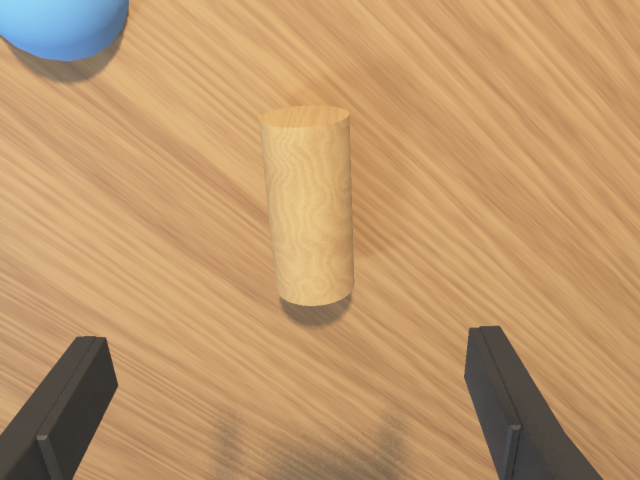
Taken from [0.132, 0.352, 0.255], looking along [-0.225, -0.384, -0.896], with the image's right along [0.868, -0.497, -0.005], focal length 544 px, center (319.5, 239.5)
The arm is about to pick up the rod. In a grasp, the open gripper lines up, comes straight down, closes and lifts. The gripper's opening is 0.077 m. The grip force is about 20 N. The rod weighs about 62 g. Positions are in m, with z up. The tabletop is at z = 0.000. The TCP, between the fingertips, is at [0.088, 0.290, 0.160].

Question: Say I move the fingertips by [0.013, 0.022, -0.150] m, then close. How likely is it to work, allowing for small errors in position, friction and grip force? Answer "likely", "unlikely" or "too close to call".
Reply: unlikely
